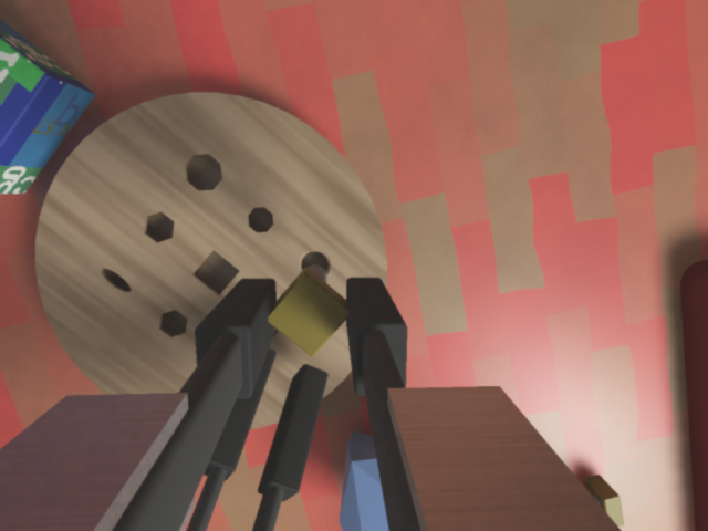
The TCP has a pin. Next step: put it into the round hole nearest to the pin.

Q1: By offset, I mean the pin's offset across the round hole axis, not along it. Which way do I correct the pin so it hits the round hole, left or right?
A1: left

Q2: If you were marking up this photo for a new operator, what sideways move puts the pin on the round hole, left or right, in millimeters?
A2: Left, 0.8 mm
